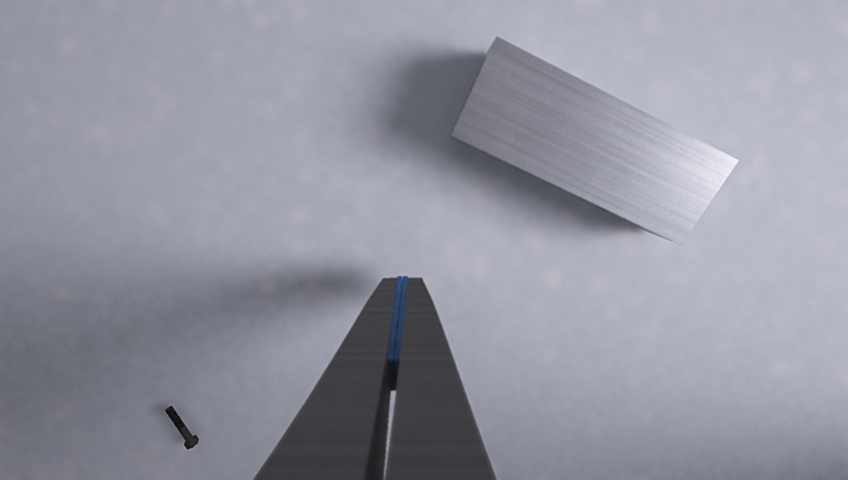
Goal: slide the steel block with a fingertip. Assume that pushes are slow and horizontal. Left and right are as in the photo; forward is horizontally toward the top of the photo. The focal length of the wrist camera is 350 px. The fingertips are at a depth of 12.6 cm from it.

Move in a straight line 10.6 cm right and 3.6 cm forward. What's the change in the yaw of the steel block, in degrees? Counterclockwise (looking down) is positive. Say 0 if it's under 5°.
25

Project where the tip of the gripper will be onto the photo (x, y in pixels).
(725, 188)

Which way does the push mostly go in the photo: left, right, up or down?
right

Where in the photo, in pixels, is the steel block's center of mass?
(582, 147)

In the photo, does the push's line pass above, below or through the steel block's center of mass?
Below it

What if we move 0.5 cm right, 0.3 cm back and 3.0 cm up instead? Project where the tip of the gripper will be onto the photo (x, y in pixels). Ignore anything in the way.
(413, 343)

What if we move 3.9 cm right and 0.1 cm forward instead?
(513, 287)

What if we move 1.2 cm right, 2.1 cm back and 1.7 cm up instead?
(437, 371)

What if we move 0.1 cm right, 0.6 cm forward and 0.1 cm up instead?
(406, 275)

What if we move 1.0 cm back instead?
(403, 314)
